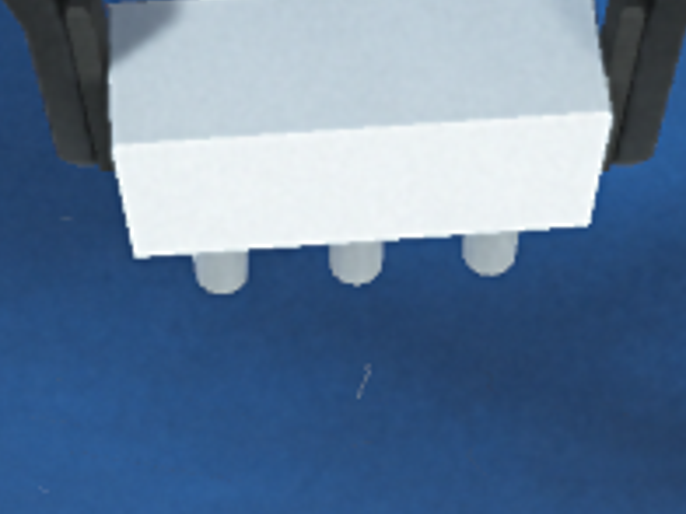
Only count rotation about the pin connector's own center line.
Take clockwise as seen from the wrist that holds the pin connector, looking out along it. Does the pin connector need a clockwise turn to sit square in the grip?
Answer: Yes
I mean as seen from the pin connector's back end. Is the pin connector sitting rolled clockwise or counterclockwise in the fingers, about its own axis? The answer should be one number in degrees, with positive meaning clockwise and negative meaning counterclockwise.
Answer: -5
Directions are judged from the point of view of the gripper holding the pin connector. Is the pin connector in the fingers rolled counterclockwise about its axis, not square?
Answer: Yes
